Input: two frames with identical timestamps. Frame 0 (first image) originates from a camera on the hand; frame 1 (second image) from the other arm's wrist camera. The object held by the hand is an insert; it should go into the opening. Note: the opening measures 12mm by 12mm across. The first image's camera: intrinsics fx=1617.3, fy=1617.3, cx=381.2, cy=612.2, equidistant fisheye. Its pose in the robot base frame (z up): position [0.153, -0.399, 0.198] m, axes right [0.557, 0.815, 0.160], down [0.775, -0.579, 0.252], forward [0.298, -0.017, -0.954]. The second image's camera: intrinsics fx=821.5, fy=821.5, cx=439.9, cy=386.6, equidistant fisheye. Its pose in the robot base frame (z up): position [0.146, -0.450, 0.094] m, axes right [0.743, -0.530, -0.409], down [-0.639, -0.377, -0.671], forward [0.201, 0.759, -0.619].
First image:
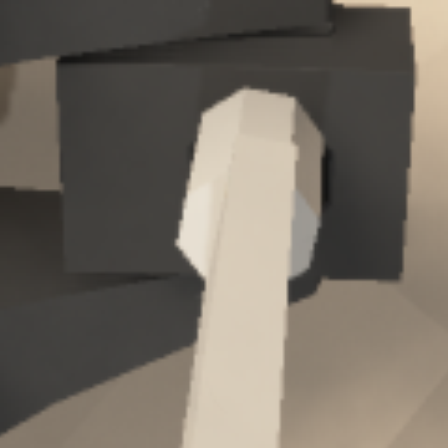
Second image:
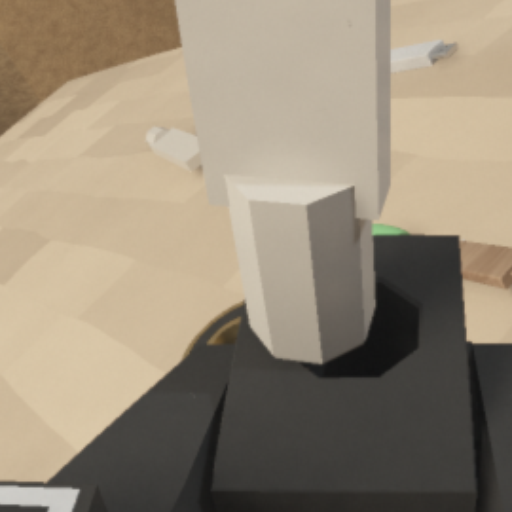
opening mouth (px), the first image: (260, 176)
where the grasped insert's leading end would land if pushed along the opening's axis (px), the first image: (258, 140)
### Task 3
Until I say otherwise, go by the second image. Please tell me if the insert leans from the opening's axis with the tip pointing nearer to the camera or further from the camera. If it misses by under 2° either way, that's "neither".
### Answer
neither
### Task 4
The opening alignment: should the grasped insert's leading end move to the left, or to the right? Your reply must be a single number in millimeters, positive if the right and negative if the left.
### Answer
3.4
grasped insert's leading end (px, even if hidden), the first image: (258, 144)
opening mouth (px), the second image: (352, 324)
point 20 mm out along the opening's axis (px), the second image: (341, 133)
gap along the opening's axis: 0.7 mm
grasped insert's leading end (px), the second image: (313, 320)
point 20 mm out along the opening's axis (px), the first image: (248, 286)
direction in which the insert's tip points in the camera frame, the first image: [-0.02, -0.65, 0.76]
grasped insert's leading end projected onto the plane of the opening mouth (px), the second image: (314, 326)
